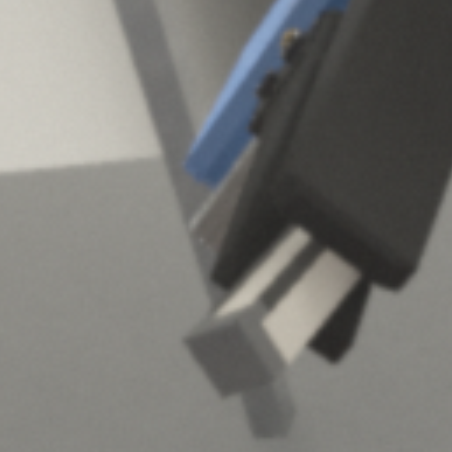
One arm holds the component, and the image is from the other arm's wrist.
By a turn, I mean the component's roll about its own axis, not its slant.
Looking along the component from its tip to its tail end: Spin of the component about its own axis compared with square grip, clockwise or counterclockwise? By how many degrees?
Clockwise, 24°
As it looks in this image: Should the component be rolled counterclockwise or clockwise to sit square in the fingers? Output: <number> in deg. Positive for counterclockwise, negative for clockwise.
+24
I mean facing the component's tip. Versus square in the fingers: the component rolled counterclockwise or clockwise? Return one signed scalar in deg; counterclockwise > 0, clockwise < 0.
-24
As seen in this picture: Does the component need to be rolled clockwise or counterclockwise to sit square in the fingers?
Counterclockwise
